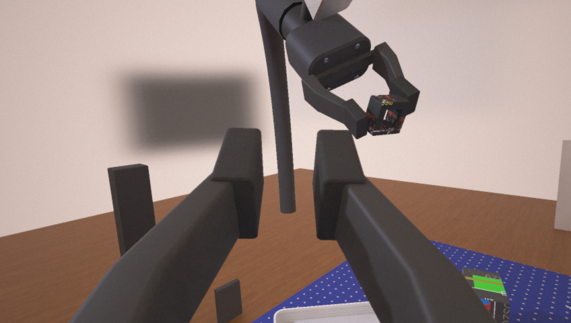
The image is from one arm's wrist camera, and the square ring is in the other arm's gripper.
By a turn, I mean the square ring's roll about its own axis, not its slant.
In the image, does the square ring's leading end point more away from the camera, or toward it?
toward
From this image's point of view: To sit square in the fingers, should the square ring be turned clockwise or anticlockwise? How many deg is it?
anticlockwise, 24°
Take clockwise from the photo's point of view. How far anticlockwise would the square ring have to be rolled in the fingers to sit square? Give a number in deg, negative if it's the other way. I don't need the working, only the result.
24
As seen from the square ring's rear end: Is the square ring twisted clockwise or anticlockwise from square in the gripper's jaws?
anticlockwise
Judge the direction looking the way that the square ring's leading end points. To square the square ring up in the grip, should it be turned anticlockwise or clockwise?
clockwise
